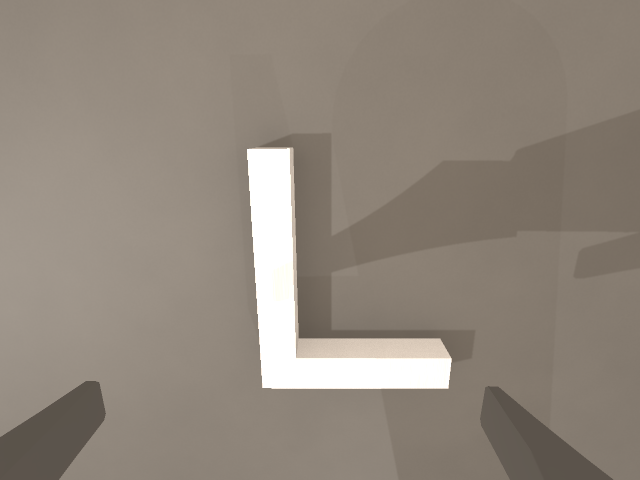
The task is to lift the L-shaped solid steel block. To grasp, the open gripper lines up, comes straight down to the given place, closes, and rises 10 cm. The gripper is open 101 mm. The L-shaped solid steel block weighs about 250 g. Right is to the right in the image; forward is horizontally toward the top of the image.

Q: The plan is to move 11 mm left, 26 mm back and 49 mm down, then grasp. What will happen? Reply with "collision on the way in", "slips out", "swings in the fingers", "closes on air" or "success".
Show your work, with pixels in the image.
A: Open fingertips: (159, 366) and (398, 369)
Their height above the table: 8 mm
Way in: a finger hits the L-shaped solid steel block at (406, 368).
Answer: collision on the way in

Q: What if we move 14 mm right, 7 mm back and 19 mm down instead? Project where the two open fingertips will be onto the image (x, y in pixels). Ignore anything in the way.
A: (184, 374) and (498, 378)

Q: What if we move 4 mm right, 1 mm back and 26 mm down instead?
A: (162, 344) and (460, 347)
